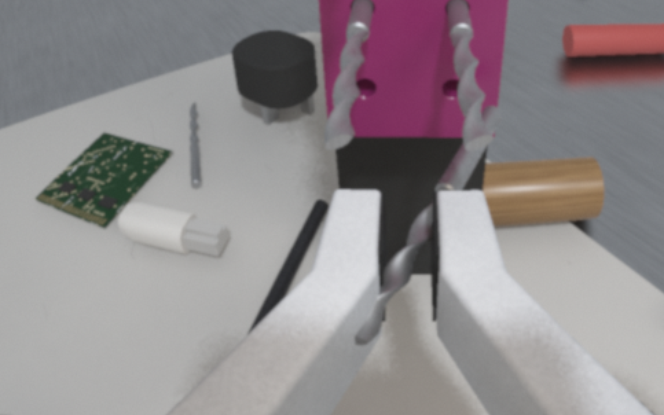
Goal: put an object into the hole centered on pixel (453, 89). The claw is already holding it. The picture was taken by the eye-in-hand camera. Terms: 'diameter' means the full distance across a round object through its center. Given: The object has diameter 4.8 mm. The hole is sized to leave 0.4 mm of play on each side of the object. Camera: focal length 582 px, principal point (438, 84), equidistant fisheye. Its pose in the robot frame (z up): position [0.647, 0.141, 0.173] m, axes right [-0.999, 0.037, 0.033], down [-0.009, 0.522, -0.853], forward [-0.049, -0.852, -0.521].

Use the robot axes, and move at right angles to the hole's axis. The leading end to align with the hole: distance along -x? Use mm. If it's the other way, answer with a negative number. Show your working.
Move right ≈ -8.8 mm, along [-0.98, 0.00, 0.20]
Move to the far side ≈ -2.3 mm, along [-0.20, 0.00, -0.98]
x: -8.8 × -0.98 + -2.3 × -0.2 = 9.1 mm
Final answer: -9.1
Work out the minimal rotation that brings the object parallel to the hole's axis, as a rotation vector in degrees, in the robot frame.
[1, 0, 24]
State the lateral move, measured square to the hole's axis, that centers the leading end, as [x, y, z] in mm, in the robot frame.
[9.1, 0.0, 0.5]
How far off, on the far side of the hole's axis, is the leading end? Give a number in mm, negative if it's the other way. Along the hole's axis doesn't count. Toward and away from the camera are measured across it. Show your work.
Leading end at (493, 113), hole at (453, 89)
Gap along the axis ≈ 9.9 mm
Pushed straight in, it lands at (488, 91)
Its miss has a component of 7.5 px to the far side
Scale that way ≈ 3.34 px/mm
Offset = 7.5 / 3.34 = 2.2 mm
Final answer: 2.2
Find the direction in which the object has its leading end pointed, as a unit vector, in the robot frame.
[-0.41, -0.91, 0.02]
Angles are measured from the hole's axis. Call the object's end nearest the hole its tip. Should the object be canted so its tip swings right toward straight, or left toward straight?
Left
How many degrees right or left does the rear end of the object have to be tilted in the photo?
24° right.
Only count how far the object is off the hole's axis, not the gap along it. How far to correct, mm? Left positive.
8.8 mm
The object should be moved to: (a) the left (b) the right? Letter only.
a
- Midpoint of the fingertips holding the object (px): (408, 228)
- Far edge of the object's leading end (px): (493, 120)
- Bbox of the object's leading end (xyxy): [485, 106, 500, 120]
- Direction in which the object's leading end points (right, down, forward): [0.38, -0.49, 0.79]
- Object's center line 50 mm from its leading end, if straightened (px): (525, 275)
